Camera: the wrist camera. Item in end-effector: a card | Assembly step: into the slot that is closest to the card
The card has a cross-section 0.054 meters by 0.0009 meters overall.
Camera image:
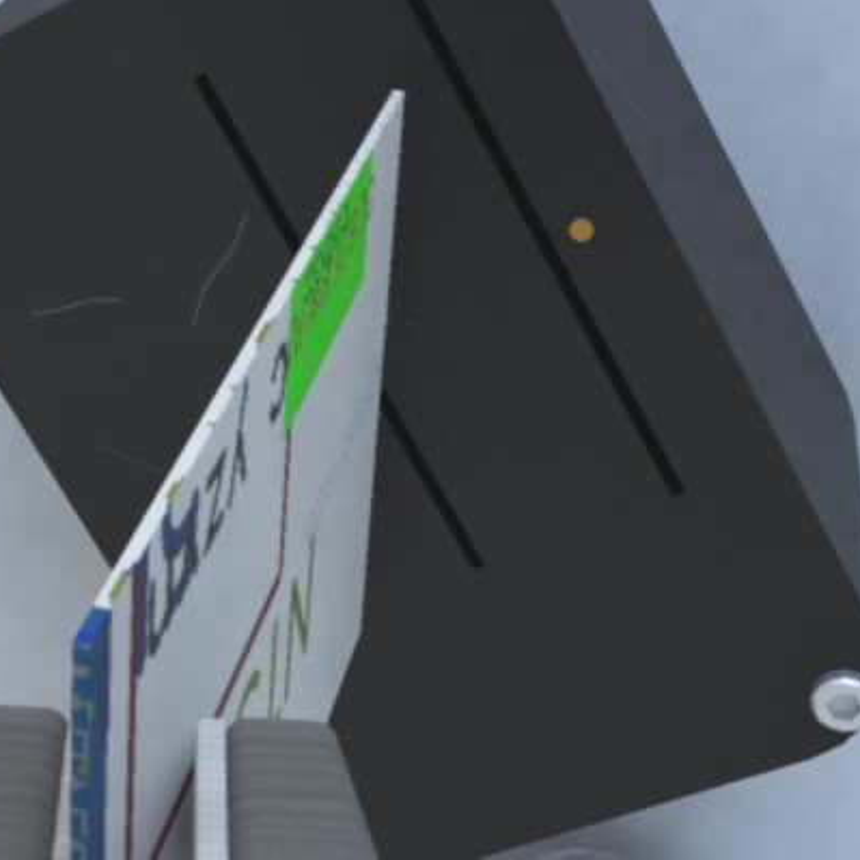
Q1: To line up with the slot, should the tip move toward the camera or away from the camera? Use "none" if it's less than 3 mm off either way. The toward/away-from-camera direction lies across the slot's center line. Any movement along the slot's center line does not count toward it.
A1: none

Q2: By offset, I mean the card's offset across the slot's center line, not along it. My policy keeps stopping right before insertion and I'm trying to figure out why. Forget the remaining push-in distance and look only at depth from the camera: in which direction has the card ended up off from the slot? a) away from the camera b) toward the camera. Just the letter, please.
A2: a

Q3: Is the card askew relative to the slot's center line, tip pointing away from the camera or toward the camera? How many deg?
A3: toward, 1°

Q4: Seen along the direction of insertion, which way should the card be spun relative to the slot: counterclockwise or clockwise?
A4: It should be spun counterclockwise.

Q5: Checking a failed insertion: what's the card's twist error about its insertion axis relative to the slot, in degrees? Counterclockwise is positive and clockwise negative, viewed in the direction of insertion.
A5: -32°

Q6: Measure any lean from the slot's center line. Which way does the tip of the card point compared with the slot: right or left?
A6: Right

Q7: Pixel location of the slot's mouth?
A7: [343, 330]

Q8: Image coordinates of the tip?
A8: [376, 376]

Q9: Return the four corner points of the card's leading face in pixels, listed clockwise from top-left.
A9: [392, 105], [403, 106], [361, 617], [352, 615]

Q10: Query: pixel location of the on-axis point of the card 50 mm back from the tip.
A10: [238, 689]

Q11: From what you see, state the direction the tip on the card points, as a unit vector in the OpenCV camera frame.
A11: [0.29, -0.40, 0.87]

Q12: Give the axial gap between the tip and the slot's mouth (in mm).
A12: 5.2 mm

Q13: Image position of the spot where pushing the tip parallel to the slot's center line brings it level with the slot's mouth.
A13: [384, 351]
